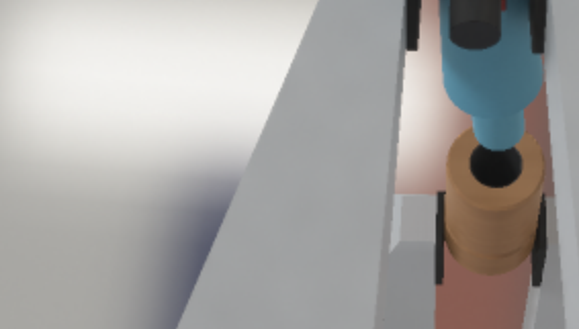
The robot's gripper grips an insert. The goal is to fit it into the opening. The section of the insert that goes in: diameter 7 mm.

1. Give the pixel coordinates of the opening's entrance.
[496, 163]
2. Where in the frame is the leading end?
[499, 128]
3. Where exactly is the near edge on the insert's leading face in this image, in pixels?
[497, 151]
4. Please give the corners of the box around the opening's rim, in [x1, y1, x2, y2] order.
[470, 140, 521, 186]
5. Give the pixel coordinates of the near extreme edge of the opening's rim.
[494, 186]
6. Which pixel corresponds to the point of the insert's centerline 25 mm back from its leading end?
[487, 25]
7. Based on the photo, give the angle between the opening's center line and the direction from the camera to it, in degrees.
28°
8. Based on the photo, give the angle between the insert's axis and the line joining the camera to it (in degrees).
29°
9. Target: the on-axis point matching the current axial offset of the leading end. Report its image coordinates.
[499, 128]
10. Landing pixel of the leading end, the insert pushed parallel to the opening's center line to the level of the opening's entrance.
[496, 163]
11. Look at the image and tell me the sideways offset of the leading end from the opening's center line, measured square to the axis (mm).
0.0 mm
